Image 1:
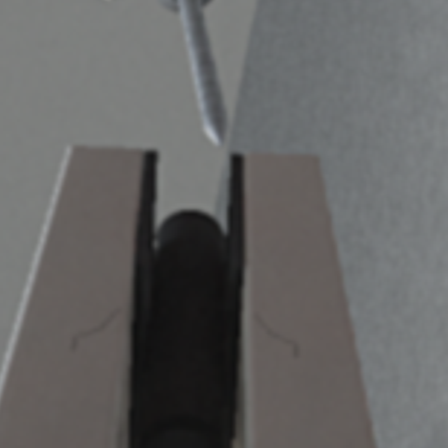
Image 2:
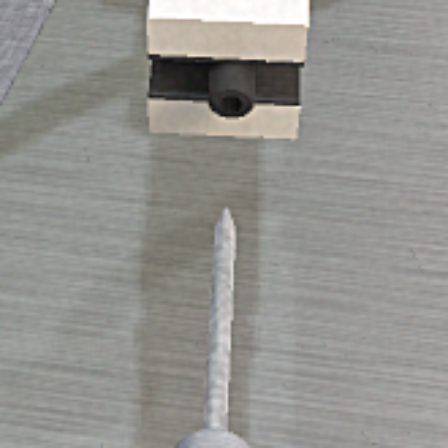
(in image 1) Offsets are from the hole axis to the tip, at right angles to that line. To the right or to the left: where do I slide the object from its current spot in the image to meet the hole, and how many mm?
To the left, 2.5 mm
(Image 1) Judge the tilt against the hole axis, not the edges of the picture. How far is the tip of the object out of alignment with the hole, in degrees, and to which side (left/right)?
7 degrees, right
